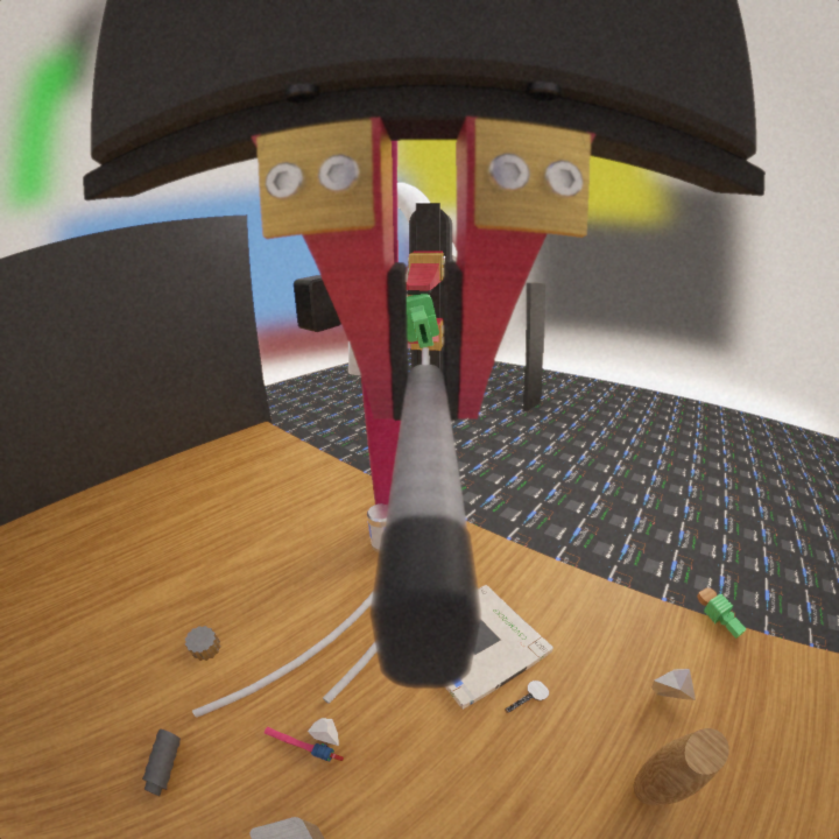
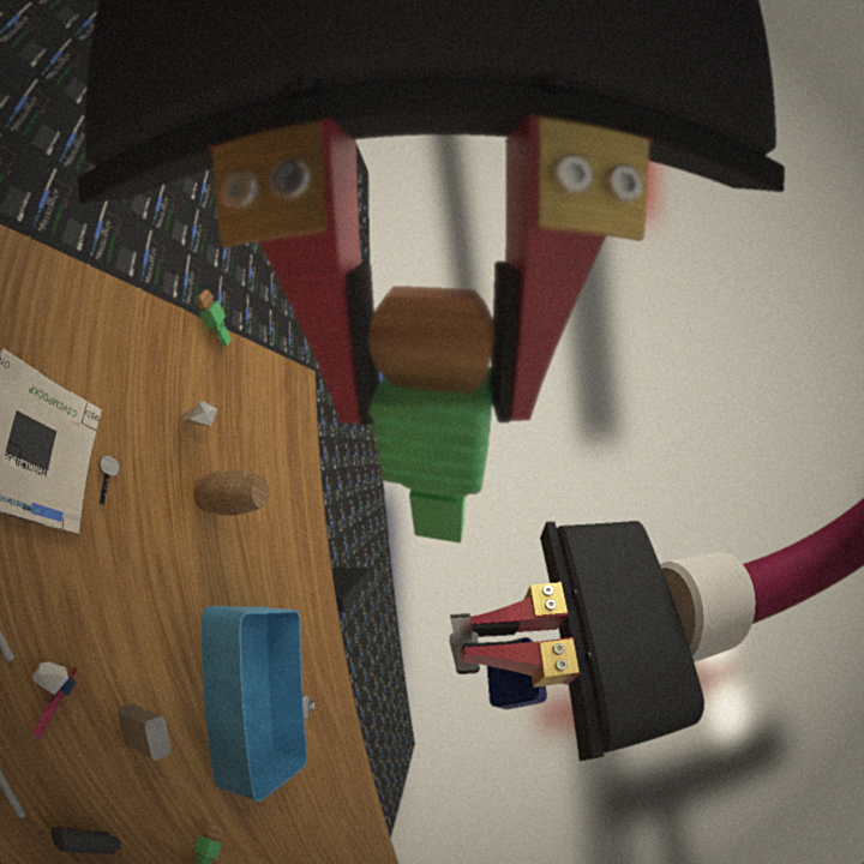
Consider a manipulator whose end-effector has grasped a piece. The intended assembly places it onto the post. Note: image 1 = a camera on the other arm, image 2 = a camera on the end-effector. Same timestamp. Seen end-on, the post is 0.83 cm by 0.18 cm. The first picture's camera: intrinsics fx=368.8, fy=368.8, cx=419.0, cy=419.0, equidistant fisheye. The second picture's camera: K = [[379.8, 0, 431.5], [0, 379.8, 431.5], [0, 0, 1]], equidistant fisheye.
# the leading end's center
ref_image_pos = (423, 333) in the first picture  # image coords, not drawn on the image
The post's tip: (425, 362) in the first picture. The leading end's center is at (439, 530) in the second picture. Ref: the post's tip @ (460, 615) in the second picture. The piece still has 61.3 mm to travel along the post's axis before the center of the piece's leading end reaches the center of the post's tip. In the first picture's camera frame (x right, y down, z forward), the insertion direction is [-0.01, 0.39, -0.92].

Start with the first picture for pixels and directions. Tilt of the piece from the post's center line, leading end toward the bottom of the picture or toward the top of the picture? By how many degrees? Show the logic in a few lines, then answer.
Leading end at (423, 333)
50 mm back along its center line: (417, 312)
If it were straight, that would be at (424, 319)
The difference has a component of 6.7 px toward the top of the picture
At about 1.72 px/mm, that's 6.7 / 1.72 = 3.9 mm
Its tail end leans asin(3.9 / 50) = 4° that way, so its leading end points toward the bottom of the picture
=> Down, 4 degrees
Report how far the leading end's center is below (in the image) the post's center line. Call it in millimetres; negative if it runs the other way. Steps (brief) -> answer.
Leading end at (423, 333), post at (425, 362)
Gap along the axis ≈ 61.3 mm
Pushed straight on, it lands at (422, 370)
Its miss has a component of 8.0 px toward the bottom of the picture
Scale that way ≈ 3.46 px/mm
Offset = 8.0 / 3.46 = 2.3 mm
=> 2.3
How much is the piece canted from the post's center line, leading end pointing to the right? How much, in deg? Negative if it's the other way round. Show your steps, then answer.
Leading end at (423, 333)
50 mm back along its center line: (417, 312)
If it were straight, that would be at (424, 319)
The difference has a component of 6.8 px to the left
At about 1.76 px/mm, that's 6.8 / 1.76 = 3.9 mm
Its tail end leans asin(3.9 / 50) = 4° that way, so its leading end points to the right
=> 4
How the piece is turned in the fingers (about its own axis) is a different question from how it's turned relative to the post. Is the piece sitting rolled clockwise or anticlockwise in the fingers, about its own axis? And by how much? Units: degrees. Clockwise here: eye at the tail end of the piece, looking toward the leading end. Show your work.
Across its leading end, its midline runs from (416, 335) to (430, 331)
Square in the fingers, that would run from (416, 333) to (431, 333)
So it's rolled about 13° clockwise
=> Clockwise, 13 degrees
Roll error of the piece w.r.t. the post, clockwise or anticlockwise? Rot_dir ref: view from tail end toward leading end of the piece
Clockwise
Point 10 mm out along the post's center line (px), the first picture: (425, 354)
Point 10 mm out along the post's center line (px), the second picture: (458, 605)
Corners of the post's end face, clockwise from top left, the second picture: (450, 614), (470, 612), (470, 615), (450, 617)
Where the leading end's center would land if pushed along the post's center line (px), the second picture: (454, 617)
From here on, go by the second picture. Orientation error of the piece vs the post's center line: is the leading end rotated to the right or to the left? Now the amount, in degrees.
Left, 4 degrees
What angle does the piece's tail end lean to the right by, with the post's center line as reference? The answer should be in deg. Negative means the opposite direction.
4
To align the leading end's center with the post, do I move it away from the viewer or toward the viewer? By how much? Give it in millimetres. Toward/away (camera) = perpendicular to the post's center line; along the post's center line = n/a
Away, 0.5 mm
